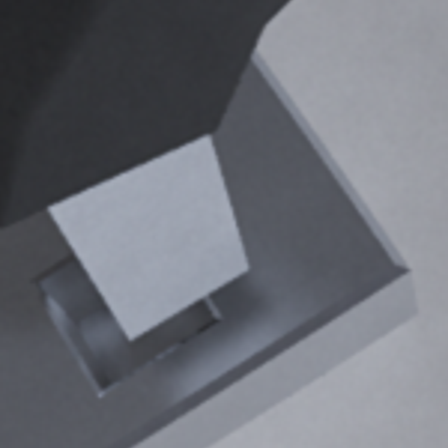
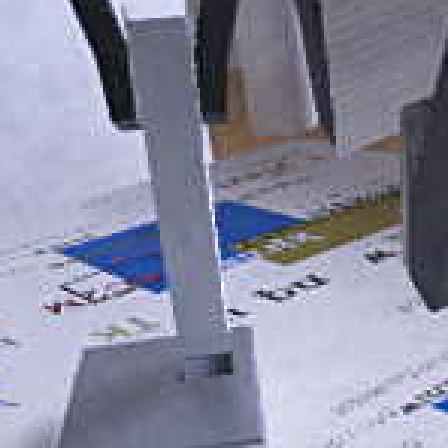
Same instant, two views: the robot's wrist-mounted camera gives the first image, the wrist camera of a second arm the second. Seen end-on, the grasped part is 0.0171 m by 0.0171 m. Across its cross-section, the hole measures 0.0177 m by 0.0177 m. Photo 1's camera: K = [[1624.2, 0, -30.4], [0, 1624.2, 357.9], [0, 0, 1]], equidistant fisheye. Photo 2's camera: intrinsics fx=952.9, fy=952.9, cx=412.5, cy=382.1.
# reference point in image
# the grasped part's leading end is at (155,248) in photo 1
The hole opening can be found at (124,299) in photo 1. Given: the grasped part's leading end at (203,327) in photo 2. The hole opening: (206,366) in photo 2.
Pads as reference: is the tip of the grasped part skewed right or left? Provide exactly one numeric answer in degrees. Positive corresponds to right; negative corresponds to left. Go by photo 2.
0
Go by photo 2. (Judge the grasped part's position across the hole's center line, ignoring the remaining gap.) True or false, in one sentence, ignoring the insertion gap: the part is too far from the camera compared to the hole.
True, it is too far from the camera.
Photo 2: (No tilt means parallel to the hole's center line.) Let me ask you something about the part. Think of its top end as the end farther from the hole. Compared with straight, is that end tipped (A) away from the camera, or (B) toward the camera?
A
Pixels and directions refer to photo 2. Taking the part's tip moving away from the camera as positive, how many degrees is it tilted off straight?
-3°
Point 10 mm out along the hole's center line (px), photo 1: (107,277)
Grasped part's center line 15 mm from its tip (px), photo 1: (137,209)
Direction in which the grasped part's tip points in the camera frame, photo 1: [0.25, 0.24, 0.94]
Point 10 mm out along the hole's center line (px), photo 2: (201,340)
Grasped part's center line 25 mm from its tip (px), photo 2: (192,258)
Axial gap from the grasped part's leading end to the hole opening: 11.7 mm
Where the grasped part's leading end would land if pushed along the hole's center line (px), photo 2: (208,357)
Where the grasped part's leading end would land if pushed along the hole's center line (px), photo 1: (173,275)
